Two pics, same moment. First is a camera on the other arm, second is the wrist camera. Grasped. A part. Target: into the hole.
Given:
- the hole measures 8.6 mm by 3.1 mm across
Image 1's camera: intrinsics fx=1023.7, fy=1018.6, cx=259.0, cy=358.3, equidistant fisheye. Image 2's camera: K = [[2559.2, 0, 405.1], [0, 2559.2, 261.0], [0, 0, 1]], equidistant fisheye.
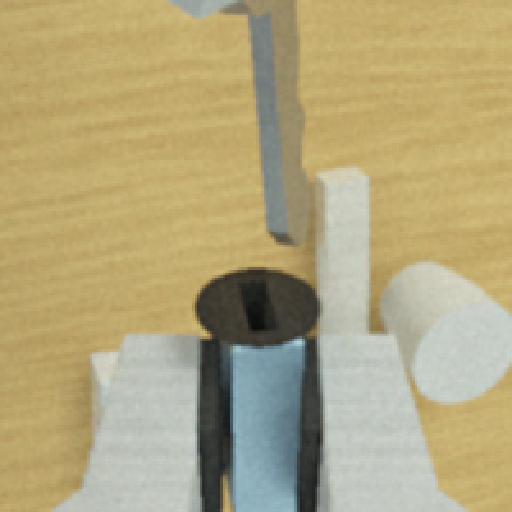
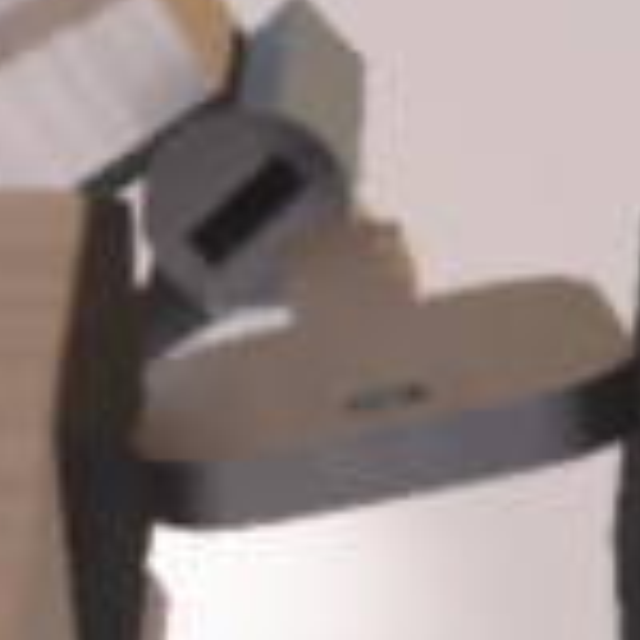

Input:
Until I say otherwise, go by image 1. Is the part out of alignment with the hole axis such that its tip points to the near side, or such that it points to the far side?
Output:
near side

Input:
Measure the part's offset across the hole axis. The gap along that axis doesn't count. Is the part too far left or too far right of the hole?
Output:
right

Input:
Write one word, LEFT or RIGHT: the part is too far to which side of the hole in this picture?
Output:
RIGHT

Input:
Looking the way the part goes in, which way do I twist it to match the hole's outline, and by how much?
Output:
Counterclockwise, 32°

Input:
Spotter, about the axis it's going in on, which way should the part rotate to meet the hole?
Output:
Counterclockwise

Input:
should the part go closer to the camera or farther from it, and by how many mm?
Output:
closer to the camera, 5.4 mm

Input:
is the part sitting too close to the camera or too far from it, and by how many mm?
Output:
too far from the camera, 5.4 mm

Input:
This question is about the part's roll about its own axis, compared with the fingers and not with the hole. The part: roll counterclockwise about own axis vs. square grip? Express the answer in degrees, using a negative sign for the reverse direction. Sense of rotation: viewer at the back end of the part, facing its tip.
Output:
12

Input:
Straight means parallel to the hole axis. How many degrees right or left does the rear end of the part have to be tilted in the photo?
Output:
5° right.

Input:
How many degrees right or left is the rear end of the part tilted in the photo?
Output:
5° left.
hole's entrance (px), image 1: (257, 306)
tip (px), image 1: (292, 241)
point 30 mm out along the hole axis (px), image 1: (259, 52)
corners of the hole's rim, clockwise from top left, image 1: (237, 283), (264, 280), (279, 330), (249, 333)
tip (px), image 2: (345, 240)
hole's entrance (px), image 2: (246, 211)
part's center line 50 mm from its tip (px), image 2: (399, 458)
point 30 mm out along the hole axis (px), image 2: (213, 393)
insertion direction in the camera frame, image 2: [0.00, -0.34, 0.94]
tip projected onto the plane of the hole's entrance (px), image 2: (346, 214)
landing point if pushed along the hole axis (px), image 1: (291, 276)

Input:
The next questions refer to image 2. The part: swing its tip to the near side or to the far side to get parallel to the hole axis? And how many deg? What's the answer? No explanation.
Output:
near side, 9°

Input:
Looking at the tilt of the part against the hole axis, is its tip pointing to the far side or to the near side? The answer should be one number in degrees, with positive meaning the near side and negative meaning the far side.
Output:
-9
